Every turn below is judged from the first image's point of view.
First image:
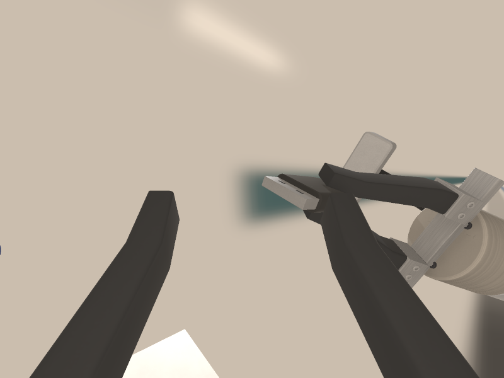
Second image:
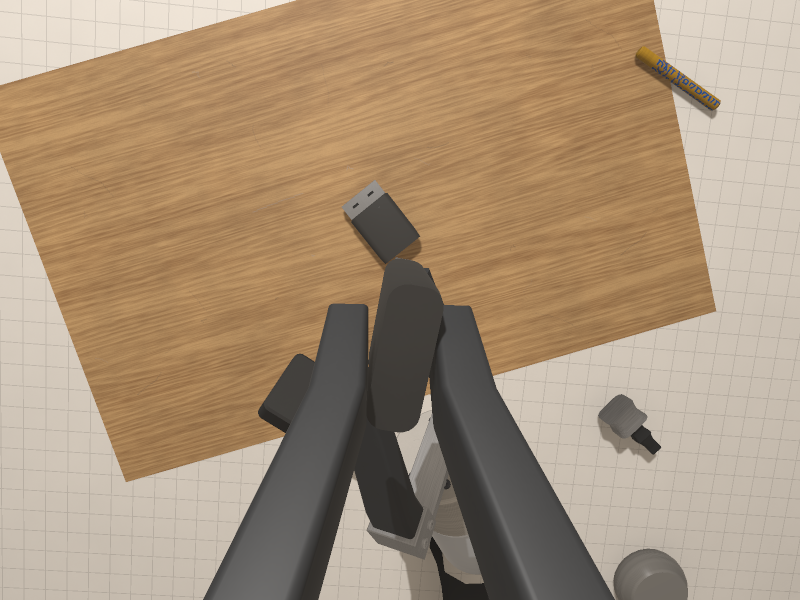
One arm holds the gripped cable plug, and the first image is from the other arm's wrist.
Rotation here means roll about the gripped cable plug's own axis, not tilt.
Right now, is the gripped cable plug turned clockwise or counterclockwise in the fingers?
Counterclockwise
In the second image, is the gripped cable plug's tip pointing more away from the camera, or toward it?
Away
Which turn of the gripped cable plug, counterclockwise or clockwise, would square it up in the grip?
Clockwise
